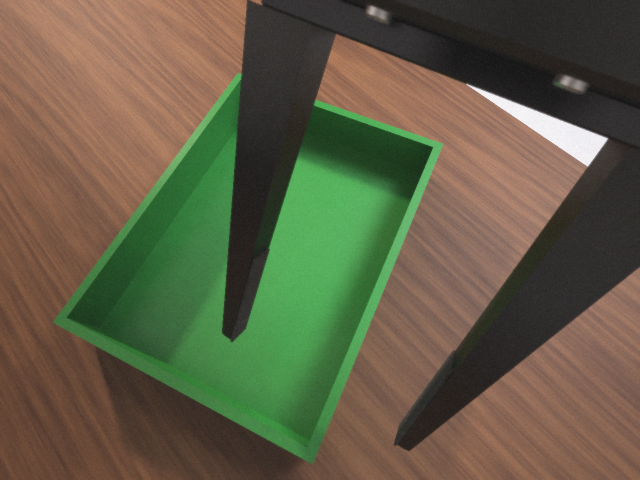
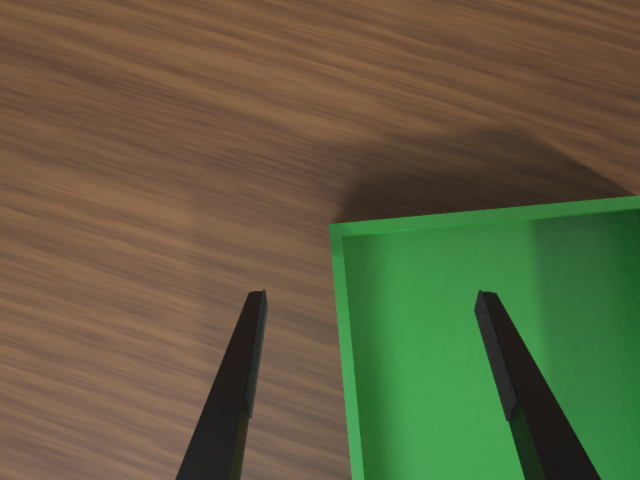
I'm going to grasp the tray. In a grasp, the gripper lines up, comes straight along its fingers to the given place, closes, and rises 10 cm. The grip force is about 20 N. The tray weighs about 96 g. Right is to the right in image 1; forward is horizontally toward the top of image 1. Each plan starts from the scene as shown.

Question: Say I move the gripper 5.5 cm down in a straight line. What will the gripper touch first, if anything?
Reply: The tray

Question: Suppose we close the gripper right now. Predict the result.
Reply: The fingers miss it, and close on air.

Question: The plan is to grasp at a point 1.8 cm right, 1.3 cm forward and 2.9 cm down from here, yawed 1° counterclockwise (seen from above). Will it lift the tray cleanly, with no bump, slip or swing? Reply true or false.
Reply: true
